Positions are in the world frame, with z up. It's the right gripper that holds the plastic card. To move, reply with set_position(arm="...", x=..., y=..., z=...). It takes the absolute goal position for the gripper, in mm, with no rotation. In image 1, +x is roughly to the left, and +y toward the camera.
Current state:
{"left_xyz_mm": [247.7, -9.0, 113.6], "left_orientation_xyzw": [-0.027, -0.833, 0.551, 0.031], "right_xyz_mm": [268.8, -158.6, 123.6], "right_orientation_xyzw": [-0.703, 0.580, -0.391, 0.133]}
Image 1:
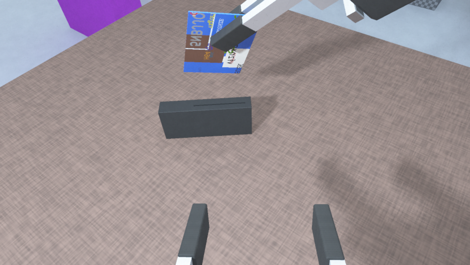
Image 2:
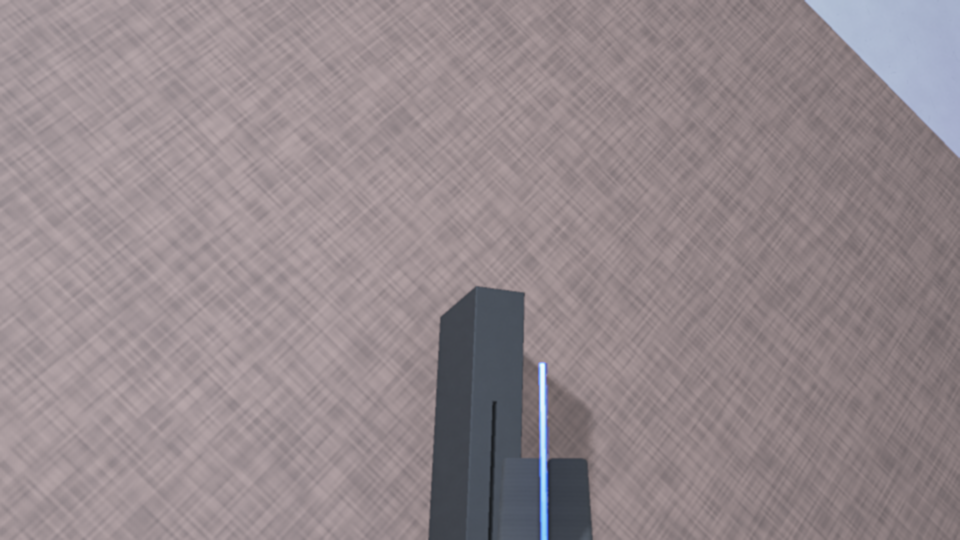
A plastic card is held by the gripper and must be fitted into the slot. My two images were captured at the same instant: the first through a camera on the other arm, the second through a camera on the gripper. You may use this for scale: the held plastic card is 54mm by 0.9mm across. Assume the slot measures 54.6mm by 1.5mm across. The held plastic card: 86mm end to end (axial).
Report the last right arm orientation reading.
[-0.703, 0.580, -0.391, 0.133]
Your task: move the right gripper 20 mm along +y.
set_position(arm="right", x=268.8, y=-138.6, z=123.6)
